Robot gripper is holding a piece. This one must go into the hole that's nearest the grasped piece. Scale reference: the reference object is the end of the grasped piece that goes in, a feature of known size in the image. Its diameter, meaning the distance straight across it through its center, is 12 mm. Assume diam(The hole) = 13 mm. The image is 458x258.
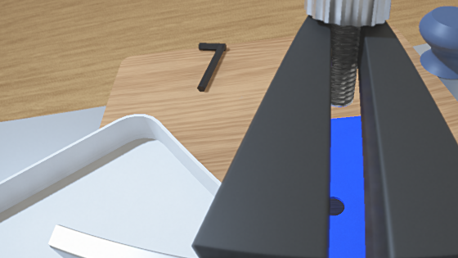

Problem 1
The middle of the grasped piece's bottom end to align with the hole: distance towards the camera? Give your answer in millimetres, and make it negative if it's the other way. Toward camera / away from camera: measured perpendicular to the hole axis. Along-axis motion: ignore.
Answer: -9.4

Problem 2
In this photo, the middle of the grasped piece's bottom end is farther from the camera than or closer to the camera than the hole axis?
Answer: closer

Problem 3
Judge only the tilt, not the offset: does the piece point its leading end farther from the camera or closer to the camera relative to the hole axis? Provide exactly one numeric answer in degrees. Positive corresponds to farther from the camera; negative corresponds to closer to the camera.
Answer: -8

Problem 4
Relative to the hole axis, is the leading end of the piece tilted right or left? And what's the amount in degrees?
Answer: left, 3°

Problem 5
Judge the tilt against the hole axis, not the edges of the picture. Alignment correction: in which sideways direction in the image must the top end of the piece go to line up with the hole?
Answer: Left

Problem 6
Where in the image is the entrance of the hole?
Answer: [332, 206]

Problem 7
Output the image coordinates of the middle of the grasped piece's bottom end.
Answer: [337, 99]

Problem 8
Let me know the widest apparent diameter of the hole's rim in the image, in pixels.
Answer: 24 px

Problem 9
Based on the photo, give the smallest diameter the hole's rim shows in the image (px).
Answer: 19 px

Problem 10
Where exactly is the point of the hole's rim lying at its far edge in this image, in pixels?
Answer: [333, 196]

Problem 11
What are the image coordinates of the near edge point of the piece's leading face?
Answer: [337, 107]
